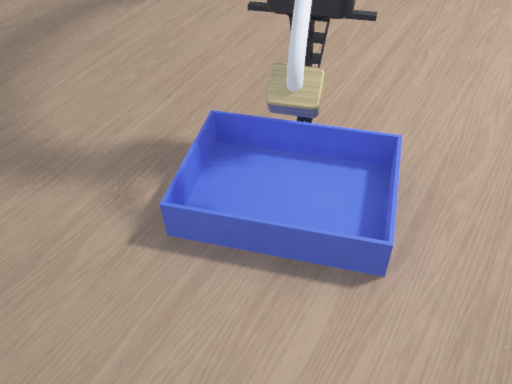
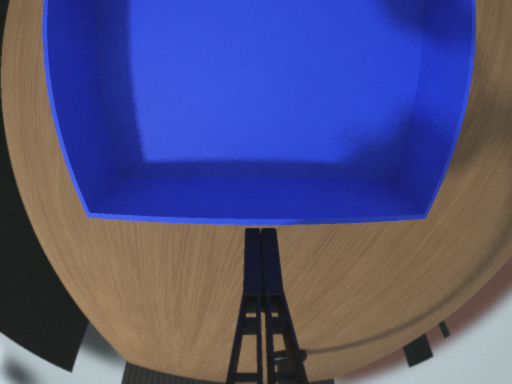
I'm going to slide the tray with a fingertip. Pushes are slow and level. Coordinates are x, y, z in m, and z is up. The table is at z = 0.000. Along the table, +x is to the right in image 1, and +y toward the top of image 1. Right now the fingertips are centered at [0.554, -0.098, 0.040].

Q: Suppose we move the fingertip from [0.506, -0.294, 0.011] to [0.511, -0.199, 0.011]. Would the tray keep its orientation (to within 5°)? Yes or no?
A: No
